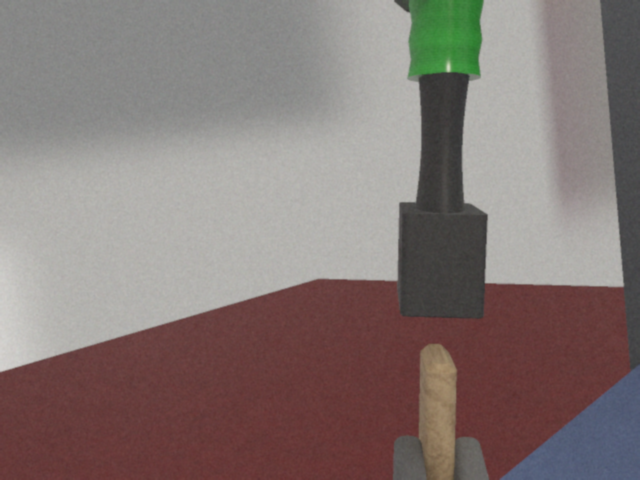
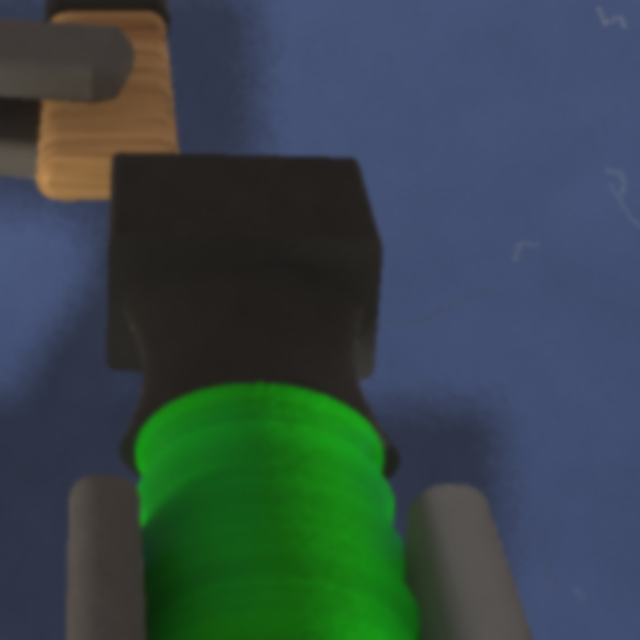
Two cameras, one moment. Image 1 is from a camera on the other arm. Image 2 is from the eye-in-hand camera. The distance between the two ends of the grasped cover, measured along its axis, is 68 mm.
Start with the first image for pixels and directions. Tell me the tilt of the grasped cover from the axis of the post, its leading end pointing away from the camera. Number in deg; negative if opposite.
1.1

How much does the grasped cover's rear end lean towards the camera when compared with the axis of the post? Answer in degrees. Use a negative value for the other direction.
1.1

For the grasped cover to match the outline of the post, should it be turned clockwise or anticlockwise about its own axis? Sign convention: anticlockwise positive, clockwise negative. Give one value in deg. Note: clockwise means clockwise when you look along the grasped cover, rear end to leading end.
1.4

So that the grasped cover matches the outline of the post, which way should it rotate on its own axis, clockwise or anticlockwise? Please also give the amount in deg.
anticlockwise, 1.4°

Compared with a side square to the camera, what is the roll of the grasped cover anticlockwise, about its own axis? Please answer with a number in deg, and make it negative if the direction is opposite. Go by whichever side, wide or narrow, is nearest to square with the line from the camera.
5.0

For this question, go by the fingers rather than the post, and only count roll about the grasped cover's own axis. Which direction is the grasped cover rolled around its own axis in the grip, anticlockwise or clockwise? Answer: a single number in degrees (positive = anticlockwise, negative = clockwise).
0.0

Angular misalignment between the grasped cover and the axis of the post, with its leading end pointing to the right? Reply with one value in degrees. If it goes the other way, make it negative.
-0.7

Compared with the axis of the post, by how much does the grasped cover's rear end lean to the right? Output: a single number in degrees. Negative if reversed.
0.7

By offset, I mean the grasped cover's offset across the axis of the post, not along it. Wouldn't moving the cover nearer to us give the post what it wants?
Yes

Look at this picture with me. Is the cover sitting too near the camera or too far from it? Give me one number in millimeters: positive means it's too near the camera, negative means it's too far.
-11.8 mm
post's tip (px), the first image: [437, 353]
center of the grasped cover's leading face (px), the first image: [436, 302]
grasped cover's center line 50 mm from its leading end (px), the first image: [445, 17]
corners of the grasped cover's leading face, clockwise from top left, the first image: [396, 288], [466, 289], [484, 319], [400, 316]
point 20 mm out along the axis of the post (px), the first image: [440, 233]
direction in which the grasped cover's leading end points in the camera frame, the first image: [-0.01, 0.99, 0.14]
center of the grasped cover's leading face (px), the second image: [232, 218]
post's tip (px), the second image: [108, 183]
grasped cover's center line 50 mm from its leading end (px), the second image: [268, 540]
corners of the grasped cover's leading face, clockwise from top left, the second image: [111, 150], [360, 156], [351, 285], [109, 278]
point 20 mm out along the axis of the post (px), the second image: [109, 277]
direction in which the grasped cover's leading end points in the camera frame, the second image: [0.09, -0.35, 0.93]
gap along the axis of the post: 0.62 cm
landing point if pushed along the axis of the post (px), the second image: [227, 191]
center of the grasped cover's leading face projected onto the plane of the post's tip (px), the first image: [435, 335]

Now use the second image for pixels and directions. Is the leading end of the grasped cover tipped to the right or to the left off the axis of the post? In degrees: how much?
right, 1.2°
